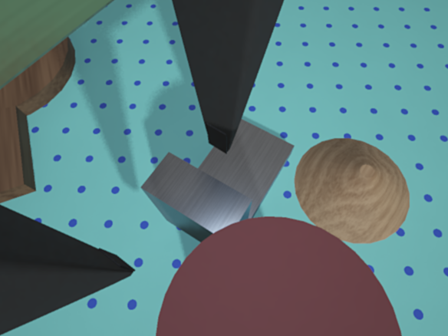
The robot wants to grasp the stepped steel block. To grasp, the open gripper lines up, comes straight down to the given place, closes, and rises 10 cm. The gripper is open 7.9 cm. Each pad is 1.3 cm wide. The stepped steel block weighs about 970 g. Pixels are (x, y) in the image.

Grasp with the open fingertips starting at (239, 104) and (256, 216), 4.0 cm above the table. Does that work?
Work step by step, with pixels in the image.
Way in: a finger hits the stepped steel block at (249, 204).
Answer: No
